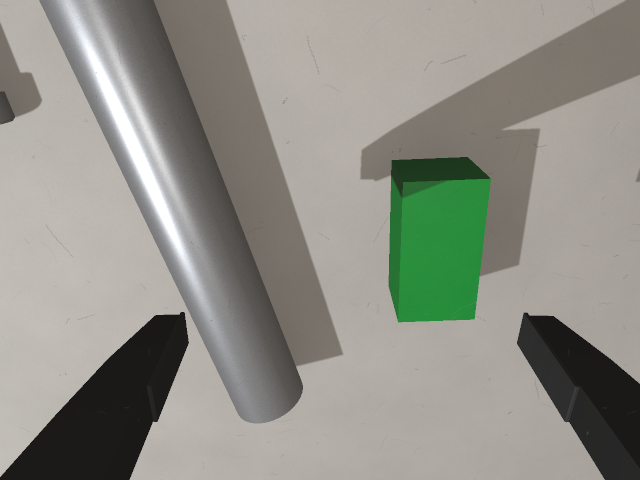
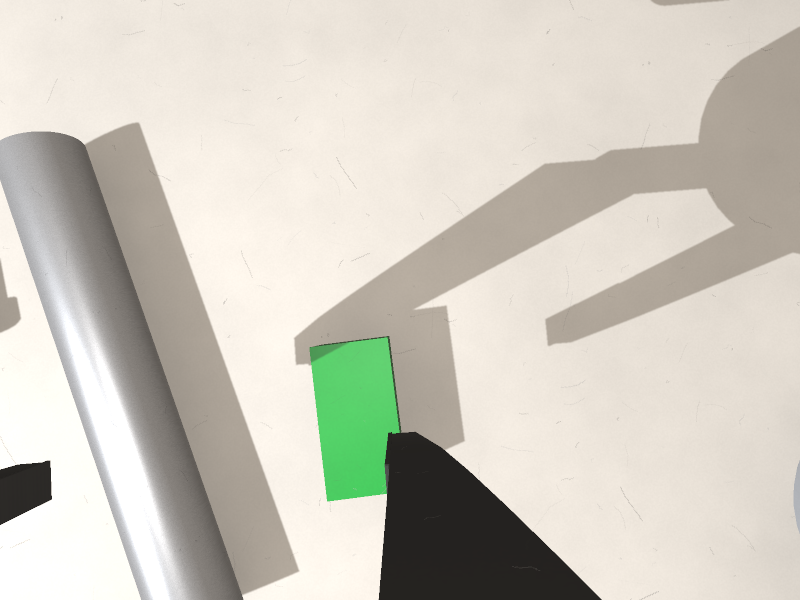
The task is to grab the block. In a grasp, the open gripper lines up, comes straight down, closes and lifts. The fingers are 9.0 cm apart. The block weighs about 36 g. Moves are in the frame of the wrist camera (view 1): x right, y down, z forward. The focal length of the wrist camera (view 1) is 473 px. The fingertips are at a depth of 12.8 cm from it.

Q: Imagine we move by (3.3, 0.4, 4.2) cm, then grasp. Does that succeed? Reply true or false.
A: false

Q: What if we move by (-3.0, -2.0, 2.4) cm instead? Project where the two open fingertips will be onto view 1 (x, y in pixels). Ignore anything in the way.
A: (116, 250) and (396, 251)

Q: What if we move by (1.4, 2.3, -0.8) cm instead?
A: (231, 423) and (587, 423)
